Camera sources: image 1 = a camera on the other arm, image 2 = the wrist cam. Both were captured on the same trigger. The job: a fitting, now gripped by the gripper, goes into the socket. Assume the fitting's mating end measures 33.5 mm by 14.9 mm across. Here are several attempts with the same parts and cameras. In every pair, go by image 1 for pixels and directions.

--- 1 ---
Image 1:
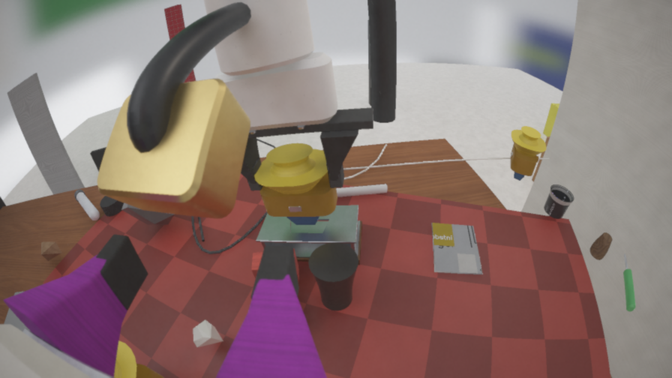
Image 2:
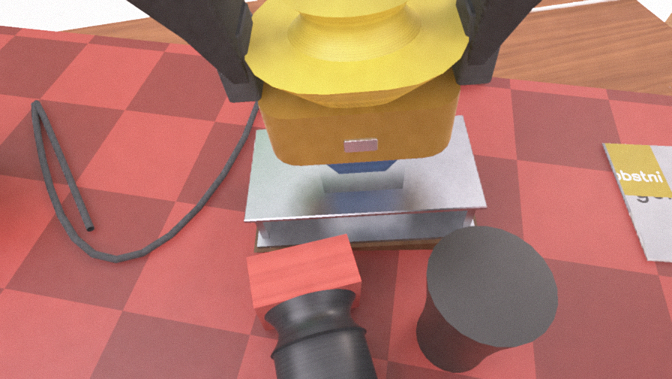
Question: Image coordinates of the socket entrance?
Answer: [307, 225]
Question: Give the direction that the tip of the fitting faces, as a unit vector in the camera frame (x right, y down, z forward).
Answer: [0.12, 0.79, 0.60]

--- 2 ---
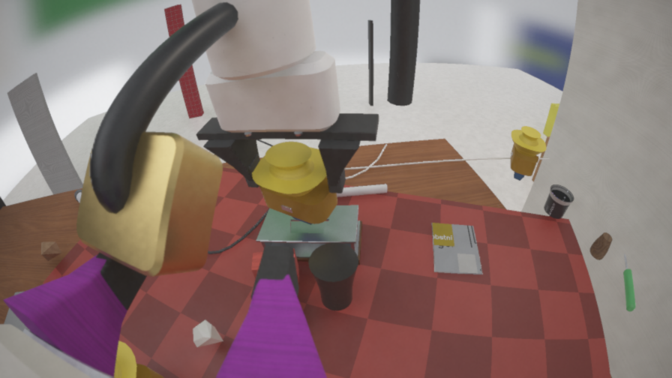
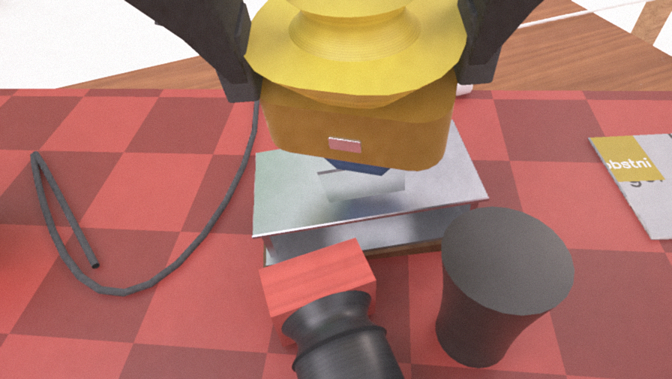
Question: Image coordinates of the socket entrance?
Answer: [307, 225]
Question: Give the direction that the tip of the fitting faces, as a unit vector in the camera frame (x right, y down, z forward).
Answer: [0.10, 0.72, 0.69]
